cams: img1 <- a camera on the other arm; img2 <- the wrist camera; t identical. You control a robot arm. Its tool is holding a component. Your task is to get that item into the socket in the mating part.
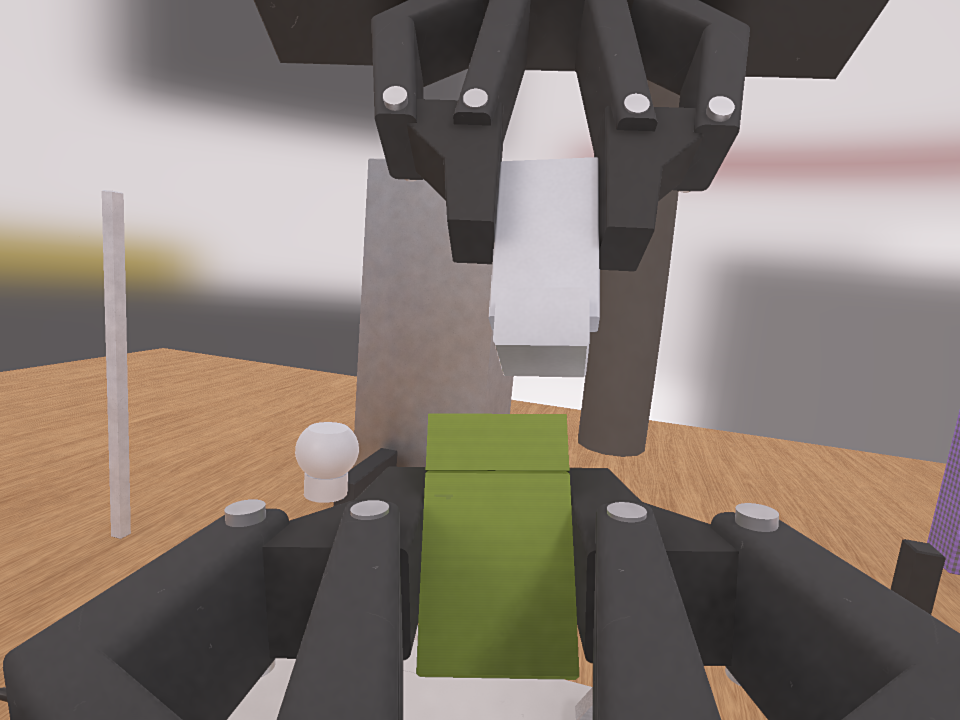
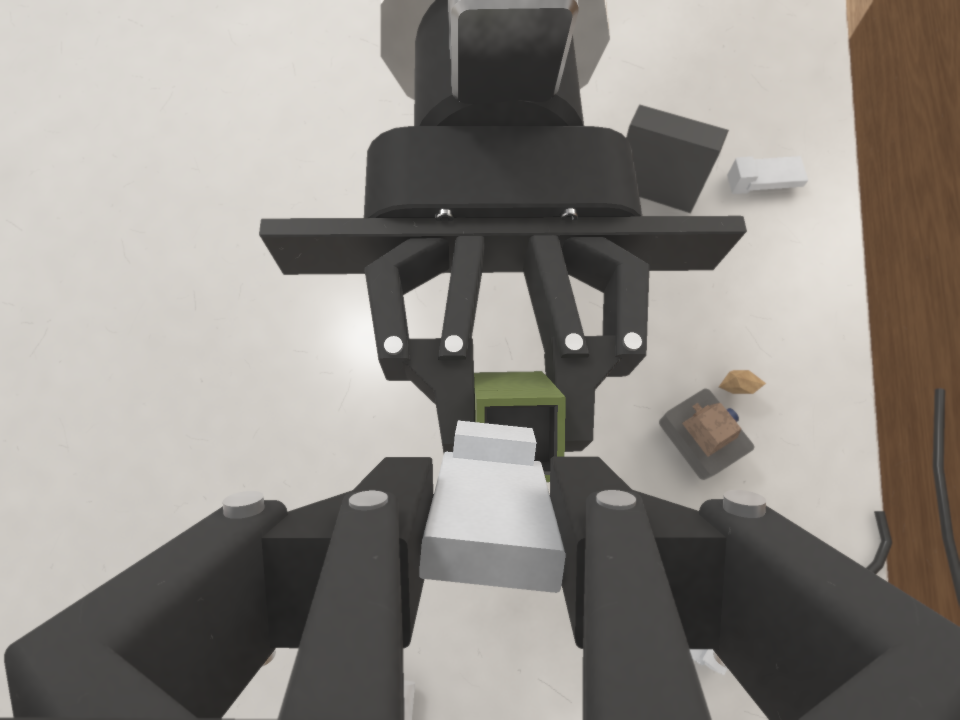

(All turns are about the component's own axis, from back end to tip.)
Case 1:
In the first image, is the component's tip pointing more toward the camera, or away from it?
toward
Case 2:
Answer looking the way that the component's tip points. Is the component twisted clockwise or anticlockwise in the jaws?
clockwise
